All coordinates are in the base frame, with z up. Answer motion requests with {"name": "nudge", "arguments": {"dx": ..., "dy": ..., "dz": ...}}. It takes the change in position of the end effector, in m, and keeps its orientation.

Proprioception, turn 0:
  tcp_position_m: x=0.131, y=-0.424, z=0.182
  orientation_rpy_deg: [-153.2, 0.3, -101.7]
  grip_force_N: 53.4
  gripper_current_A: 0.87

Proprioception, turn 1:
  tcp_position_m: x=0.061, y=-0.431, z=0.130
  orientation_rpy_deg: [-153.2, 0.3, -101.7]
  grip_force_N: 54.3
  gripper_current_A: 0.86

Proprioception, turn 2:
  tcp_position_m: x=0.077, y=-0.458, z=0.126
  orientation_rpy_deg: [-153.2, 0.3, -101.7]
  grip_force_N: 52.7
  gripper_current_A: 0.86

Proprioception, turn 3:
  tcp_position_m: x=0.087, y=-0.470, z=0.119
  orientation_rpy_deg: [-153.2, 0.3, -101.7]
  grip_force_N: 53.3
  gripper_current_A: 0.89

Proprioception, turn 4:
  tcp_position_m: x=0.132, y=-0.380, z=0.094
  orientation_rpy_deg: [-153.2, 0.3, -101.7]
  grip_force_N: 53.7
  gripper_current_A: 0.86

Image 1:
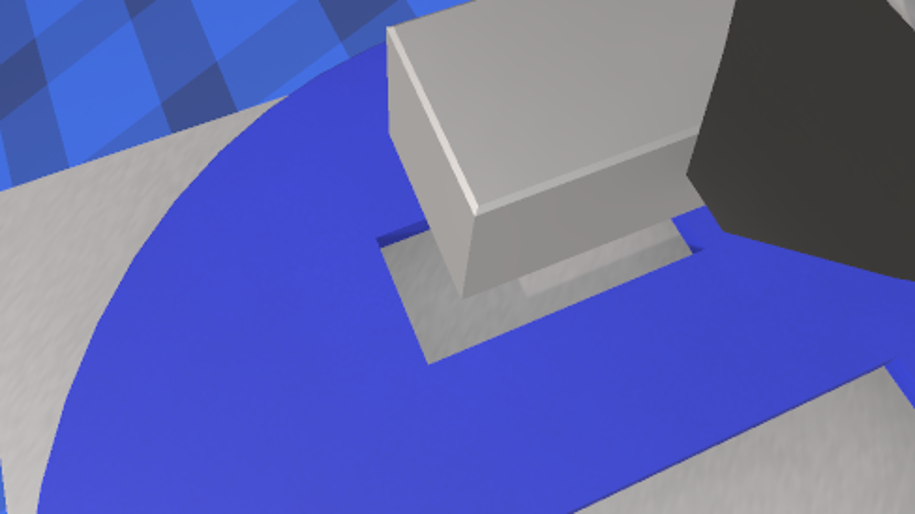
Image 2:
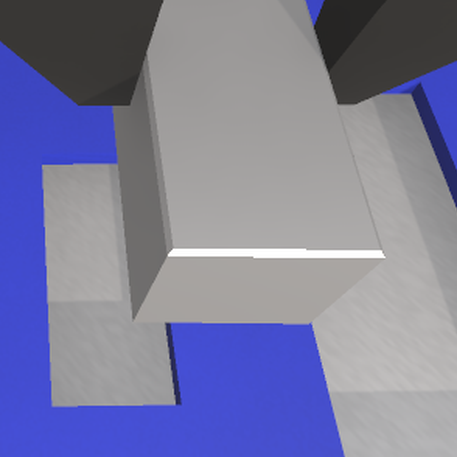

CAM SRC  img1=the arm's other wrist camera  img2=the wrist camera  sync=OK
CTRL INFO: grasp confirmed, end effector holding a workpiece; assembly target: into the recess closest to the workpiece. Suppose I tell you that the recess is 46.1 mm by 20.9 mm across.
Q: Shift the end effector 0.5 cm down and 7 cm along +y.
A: {"name": "nudge", "arguments": {"dx": 0.000, "dy": 0.070, "dz": -0.005}}
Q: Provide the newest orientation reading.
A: [-153.2, 0.3, -101.7]
